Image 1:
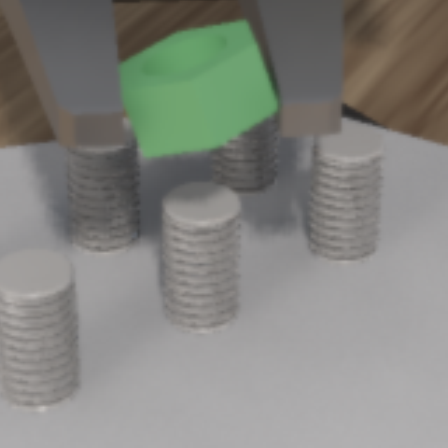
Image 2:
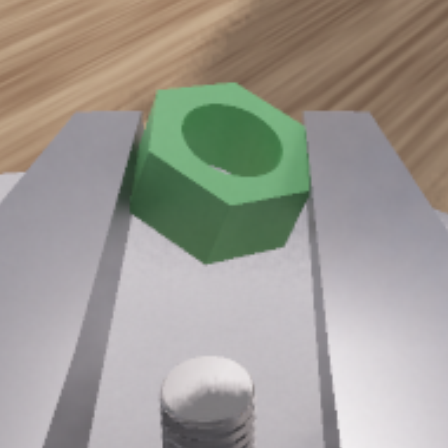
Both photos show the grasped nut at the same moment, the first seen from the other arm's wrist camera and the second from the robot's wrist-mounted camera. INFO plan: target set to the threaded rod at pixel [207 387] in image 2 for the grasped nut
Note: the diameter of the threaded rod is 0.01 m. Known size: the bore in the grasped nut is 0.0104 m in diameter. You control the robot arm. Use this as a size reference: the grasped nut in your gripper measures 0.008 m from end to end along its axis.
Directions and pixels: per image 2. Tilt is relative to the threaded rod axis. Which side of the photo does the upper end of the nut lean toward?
The right.

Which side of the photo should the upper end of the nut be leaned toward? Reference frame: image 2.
The left.

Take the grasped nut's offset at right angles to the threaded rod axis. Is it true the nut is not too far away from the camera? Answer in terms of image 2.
No

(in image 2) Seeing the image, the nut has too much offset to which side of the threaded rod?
The right

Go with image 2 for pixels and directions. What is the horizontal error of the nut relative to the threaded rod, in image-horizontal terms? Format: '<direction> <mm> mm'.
right 0.7 mm

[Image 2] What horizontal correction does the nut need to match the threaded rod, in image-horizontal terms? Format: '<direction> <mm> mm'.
left 0.7 mm

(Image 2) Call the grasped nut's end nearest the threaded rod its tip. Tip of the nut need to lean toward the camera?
Yes

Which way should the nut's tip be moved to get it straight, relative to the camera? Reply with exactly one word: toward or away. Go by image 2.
toward
